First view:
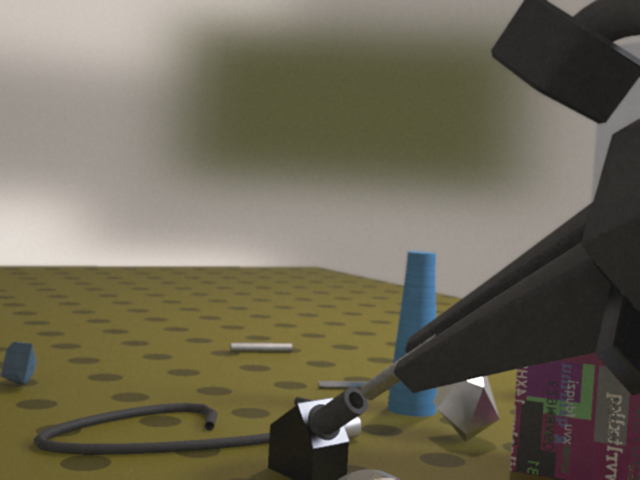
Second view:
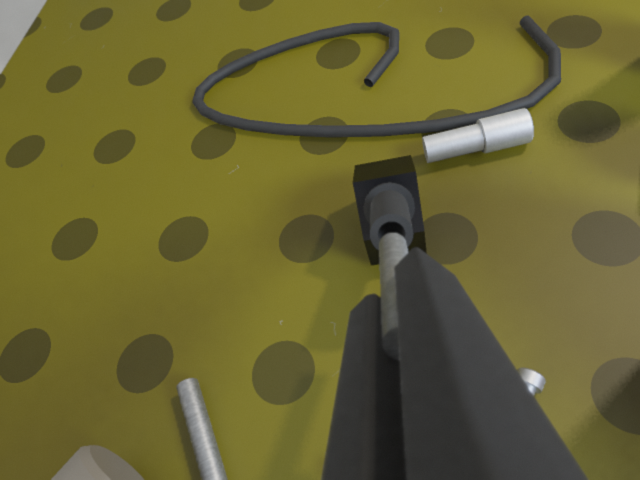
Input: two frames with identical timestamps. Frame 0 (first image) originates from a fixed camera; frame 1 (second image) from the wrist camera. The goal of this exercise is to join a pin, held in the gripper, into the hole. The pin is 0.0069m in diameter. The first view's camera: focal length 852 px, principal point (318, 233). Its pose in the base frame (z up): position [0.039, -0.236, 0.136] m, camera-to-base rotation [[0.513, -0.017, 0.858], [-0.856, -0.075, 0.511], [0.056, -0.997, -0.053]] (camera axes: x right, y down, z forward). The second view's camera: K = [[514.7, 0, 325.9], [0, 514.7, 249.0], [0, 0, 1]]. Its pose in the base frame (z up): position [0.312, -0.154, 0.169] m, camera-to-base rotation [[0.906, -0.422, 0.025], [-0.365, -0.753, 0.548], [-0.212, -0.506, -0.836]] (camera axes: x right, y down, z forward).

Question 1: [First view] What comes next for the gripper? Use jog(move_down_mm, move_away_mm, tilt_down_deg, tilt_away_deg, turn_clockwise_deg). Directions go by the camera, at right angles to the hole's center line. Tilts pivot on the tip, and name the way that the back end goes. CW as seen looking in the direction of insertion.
jog(0.0, 0.0, 0, 0, 0)
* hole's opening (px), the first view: (356, 400)
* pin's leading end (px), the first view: (368, 392)
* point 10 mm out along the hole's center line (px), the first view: (371, 389)
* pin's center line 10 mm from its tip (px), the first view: (383, 381)
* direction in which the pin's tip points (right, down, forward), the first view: [-0.56, 0.53, 0.64]
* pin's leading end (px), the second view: (392, 245)
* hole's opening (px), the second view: (391, 234)
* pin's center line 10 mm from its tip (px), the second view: (394, 262)
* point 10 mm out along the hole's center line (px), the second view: (392, 248)
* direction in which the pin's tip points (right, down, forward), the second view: [0.08, -0.39, 0.92]
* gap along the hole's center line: 8.0 mm
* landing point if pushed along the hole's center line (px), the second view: (391, 234)
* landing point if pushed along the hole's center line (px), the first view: (356, 400)
